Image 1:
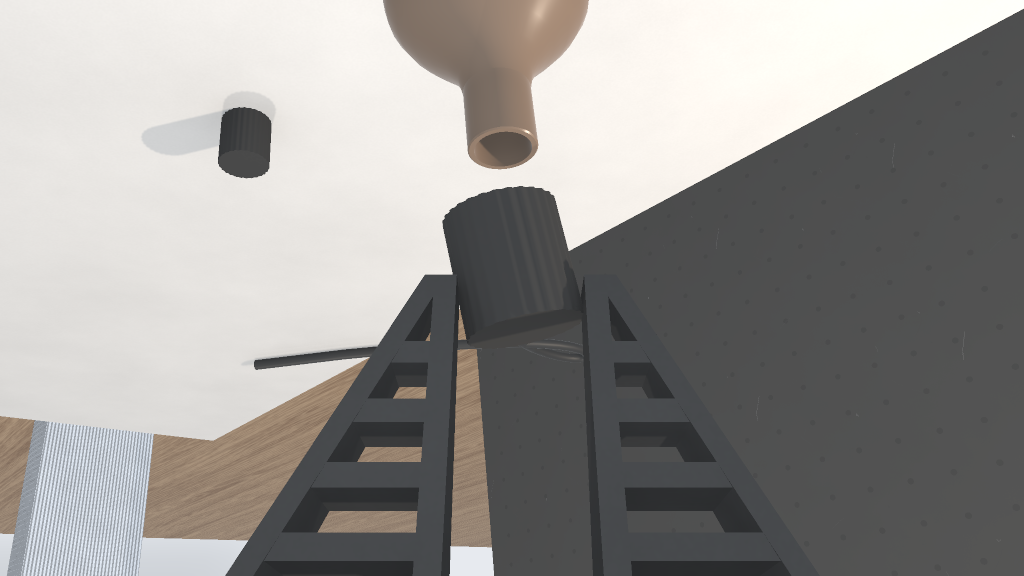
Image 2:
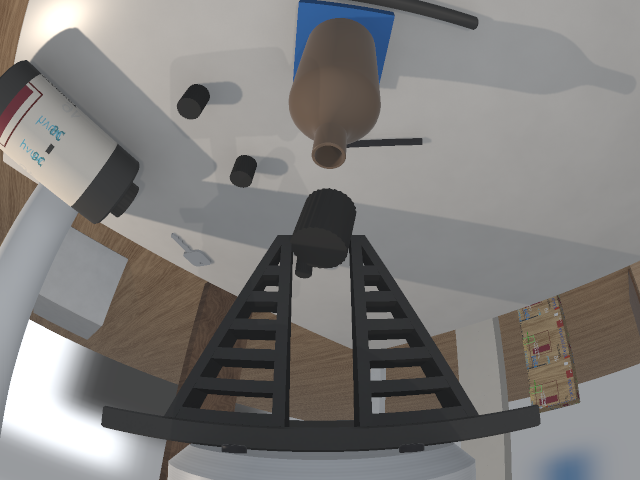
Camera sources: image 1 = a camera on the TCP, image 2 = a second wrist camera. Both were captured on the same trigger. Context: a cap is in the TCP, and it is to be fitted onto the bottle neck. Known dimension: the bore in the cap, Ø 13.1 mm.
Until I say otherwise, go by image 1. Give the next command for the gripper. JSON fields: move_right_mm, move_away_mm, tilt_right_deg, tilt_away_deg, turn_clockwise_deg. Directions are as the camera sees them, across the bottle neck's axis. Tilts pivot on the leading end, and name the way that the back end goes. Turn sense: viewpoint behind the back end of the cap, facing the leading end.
{"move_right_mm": 1.6, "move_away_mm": 8.1, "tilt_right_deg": -7, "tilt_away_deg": -8, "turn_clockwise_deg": 0}
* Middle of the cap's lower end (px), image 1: [499, 213]
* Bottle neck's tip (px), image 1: [503, 149]
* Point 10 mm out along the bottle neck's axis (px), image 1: [508, 200]
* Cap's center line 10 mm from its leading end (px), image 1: [513, 276]
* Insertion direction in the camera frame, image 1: [-0.09, -0.90, 0.43]
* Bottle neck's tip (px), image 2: [328, 156]
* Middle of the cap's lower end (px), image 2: [330, 209]
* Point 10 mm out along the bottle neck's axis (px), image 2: [326, 176]
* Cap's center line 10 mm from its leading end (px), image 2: [324, 229]
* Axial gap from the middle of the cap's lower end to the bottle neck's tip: 17.0 mm
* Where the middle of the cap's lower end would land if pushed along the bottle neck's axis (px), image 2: [333, 174]
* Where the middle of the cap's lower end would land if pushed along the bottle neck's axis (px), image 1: [489, 120]
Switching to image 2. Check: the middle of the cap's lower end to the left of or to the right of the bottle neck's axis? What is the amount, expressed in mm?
2.4 mm right
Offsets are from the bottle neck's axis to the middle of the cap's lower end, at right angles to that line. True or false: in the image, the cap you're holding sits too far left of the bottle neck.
False
